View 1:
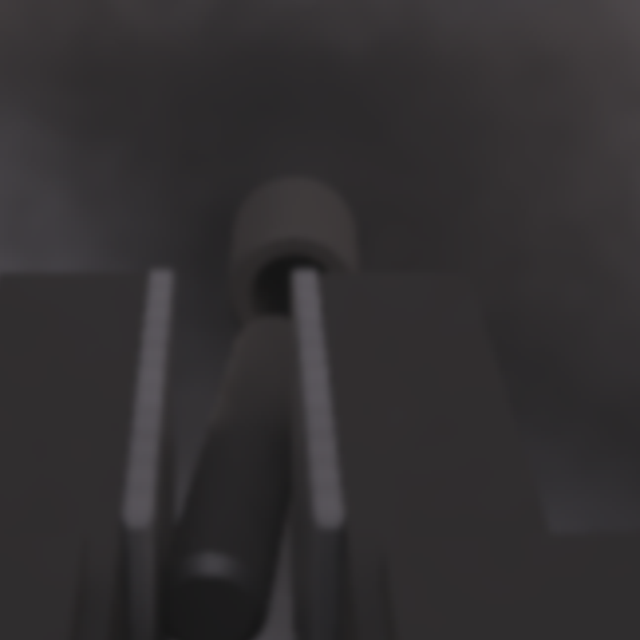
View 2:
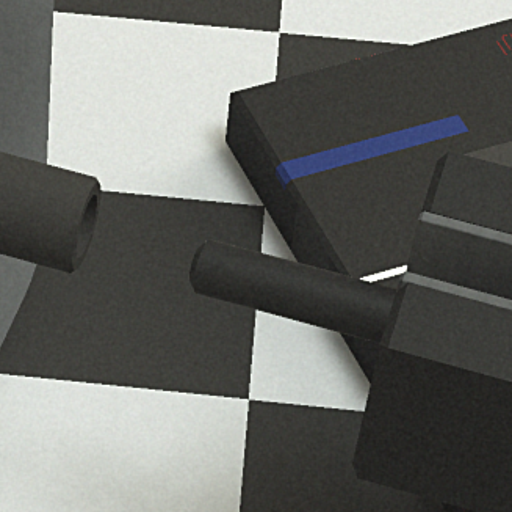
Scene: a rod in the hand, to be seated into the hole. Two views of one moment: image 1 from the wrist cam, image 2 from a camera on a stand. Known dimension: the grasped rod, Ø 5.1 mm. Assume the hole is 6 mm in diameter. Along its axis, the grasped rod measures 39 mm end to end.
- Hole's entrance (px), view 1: (293, 295)
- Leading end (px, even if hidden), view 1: (275, 351)
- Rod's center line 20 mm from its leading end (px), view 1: (247, 462)
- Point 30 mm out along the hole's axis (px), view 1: (291, 482)
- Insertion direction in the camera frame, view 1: [0.03, -0.14, 0.99]
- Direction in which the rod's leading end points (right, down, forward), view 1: [0.09, -0.07, 0.99]
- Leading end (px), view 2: (196, 264)
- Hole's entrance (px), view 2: (86, 226)
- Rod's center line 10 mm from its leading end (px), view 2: (301, 292)
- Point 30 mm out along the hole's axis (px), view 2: (404, 312)
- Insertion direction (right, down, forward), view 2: [-0.94, -0.26, 0.23]
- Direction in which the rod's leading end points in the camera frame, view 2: [-0.91, -0.26, 0.32]
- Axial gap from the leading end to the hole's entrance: 10.9 mm
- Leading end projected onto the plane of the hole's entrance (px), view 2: (82, 233)
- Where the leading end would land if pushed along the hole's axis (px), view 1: (277, 293)
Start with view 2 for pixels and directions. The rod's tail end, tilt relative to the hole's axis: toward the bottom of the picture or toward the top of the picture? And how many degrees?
0 degrees
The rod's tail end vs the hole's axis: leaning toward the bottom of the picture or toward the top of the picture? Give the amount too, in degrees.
0 degrees
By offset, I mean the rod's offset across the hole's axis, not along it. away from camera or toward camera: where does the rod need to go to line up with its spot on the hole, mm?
away from camera, 0.8 mm
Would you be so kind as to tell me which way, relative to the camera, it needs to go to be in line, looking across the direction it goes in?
Away from the camera
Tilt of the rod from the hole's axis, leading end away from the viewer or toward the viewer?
Away
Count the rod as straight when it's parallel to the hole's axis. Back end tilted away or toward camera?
toward
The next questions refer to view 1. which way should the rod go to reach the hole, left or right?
right
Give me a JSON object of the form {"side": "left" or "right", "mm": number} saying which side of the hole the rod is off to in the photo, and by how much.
{"side": "left", "mm": 1.1}
